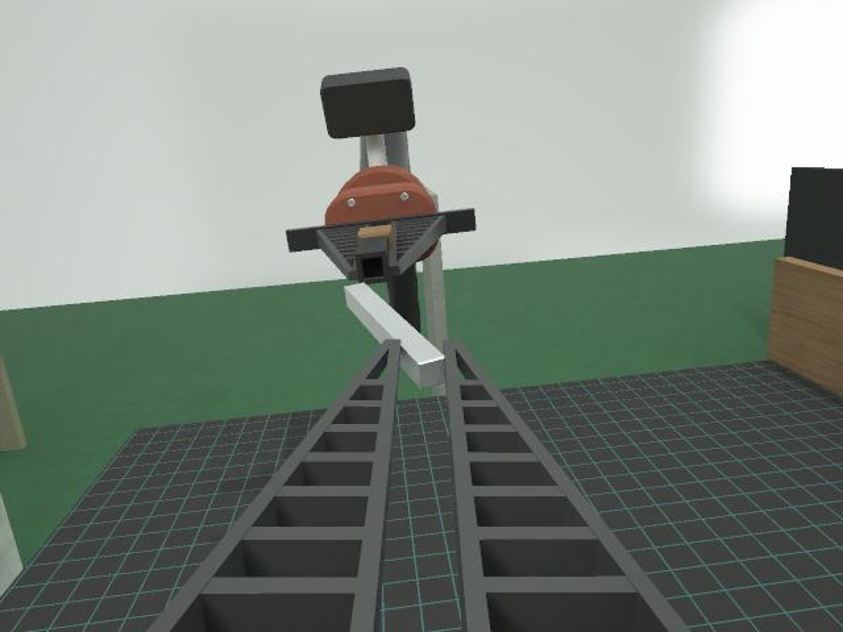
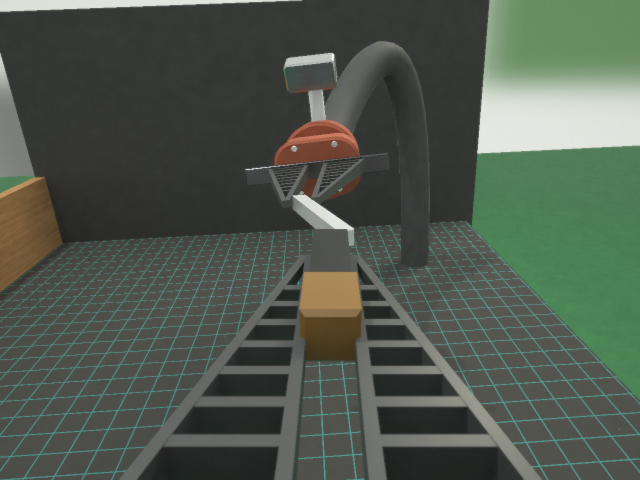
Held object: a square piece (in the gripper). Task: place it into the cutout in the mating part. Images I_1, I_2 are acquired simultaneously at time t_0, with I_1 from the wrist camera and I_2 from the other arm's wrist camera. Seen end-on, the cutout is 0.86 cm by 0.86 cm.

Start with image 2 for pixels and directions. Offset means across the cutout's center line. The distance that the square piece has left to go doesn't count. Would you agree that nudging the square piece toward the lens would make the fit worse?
No
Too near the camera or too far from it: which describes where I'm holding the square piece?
Too far from it.
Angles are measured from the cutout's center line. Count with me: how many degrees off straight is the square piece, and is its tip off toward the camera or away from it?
3 degrees, toward the camera.
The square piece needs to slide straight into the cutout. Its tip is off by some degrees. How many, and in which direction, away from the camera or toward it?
3 degrees, toward the camera.
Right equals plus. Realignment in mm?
-7 mm
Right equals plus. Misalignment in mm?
7 mm
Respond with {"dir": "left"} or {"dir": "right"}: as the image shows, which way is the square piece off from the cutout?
{"dir": "right"}
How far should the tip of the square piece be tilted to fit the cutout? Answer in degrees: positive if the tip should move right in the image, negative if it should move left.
-19°
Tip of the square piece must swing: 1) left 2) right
1
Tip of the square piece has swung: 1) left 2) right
2
